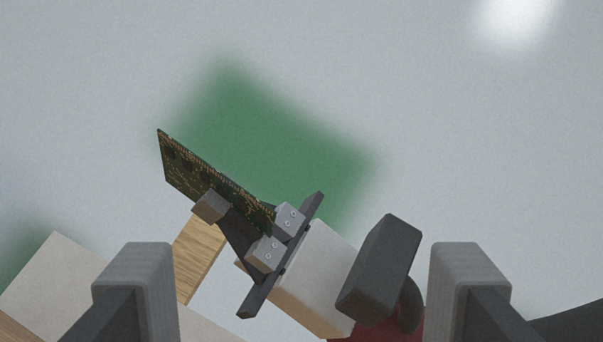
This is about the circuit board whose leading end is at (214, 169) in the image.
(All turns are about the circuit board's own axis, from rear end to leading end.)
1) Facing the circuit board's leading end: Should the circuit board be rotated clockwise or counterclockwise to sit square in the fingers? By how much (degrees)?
Counterclockwise, 8 deg

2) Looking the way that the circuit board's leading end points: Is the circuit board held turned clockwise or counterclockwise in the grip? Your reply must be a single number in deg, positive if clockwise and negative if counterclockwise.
-8
